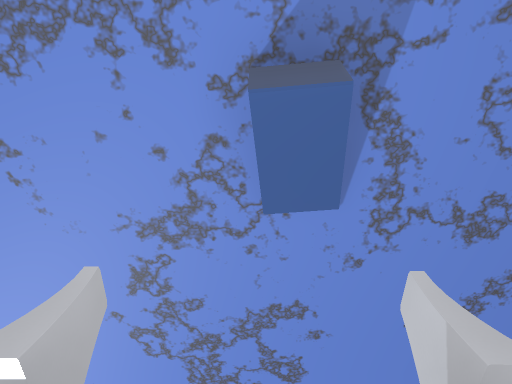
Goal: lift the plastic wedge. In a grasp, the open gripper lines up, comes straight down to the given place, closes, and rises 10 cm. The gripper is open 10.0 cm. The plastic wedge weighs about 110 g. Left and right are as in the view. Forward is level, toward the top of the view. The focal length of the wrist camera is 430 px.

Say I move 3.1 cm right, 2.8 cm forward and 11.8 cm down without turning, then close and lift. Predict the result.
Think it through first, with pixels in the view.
Open fingertips: (220, 93) and (407, 96)
Their height above the table: 3.0 cm
Way in: clear.
The fingers overlap it by 1.3 cm from their tips.
Width at the pads: 5.2 cm
Once gripped, the pads press on it head-on.
Weight: about 110 g
Center of mass: (298, 130), 2.9 cm horizontally from the middle of where it's gripped
The pads can hold that.
Answer: It's held firmly, and lifts cleanly.

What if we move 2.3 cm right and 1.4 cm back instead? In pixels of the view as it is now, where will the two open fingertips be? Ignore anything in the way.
(175, 315) and (462, 319)

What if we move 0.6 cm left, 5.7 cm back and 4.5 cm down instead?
(140, 309) and (344, 312)

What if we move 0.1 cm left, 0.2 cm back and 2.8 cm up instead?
(69, 360) and (427, 365)
